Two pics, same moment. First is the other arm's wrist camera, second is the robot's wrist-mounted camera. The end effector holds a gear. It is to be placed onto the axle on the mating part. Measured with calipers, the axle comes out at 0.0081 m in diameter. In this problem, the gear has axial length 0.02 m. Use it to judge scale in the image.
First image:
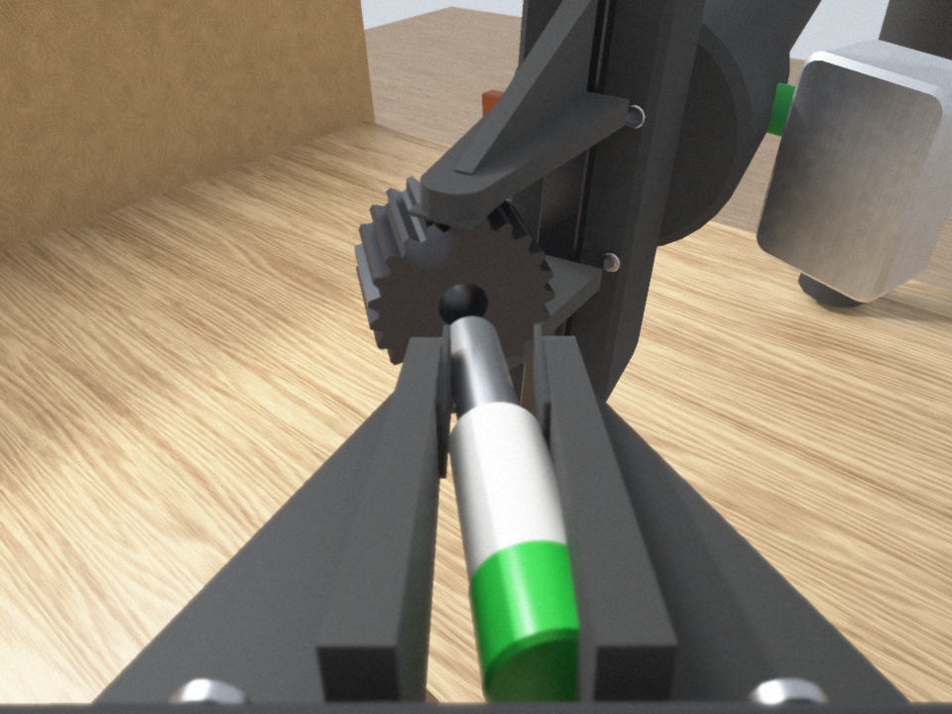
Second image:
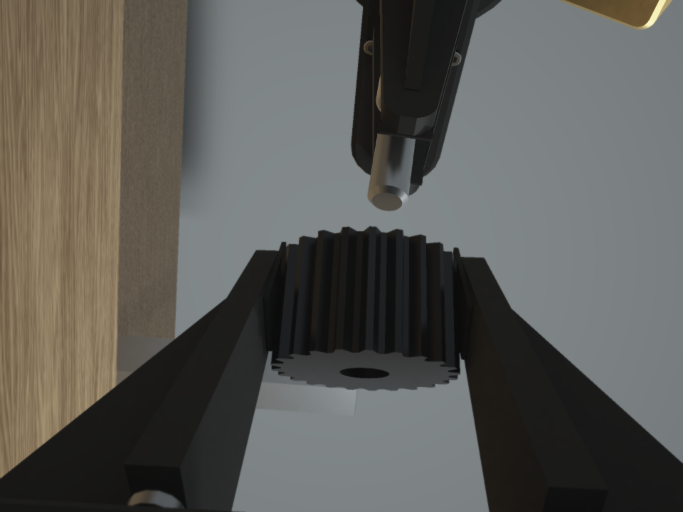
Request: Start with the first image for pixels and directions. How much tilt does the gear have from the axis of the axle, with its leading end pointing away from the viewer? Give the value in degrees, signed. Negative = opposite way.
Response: 7
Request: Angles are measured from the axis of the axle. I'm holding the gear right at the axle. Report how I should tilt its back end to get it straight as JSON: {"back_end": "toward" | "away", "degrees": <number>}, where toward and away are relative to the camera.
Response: {"back_end": "away", "degrees": 7}
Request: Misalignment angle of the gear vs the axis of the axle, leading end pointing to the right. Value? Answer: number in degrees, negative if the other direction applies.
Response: 5
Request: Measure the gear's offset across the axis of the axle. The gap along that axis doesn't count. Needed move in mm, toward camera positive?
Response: 2 mm
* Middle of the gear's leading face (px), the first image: (463, 305)
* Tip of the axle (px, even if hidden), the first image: (470, 338)
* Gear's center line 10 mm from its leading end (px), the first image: (451, 276)
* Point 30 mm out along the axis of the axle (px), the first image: (451, 262)
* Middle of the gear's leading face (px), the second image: (368, 265)
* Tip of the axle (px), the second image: (386, 202)
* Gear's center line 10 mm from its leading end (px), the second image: (366, 317)
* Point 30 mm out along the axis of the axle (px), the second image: (366, 343)
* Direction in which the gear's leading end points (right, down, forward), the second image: [0.05, -0.92, 0.40]
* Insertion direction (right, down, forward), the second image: [0.16, -0.85, 0.50]
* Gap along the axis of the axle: 15 mm
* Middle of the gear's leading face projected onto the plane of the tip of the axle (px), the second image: (378, 199)
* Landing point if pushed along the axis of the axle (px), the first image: (473, 348)
